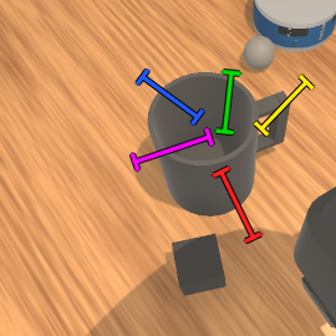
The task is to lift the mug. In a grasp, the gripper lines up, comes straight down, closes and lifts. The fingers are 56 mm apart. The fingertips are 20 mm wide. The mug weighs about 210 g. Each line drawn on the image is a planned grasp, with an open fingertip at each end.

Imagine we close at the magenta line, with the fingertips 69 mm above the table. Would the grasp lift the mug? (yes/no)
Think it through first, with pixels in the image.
Open fingertips: (135, 161) and (209, 136)
Way in: clear.
The fingers overlap it by 20 mm from their tips.
Width at the pads: 6 mm
Once gripped, the pads press on it about 5° from head-on.
Weight: about 210 g
Center of mass: (214, 150), 42 mm horizontally from the middle of where it's gripped
The pads can hold that.
Answer: yes
